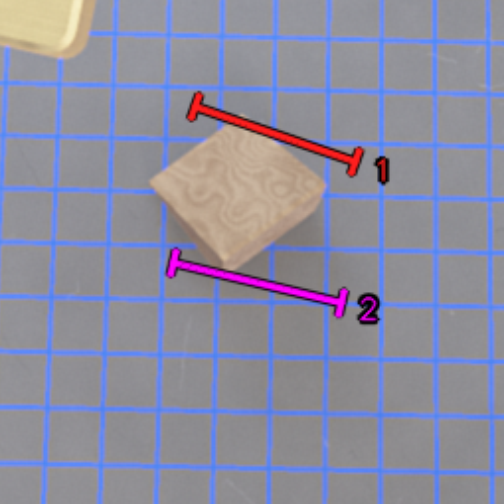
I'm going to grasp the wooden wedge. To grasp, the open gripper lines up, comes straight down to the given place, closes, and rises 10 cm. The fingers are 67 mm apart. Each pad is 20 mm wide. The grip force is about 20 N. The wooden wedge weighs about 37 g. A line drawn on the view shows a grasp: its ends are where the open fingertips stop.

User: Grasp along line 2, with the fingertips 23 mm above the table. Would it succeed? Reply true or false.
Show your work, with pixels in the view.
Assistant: Open fingertips: (173, 262) and (341, 302)
Way in: clear.
The fingers overlap it by 24 mm from their tips.
They only catch its edge, so the first finger pushes it aside.
Answer: false
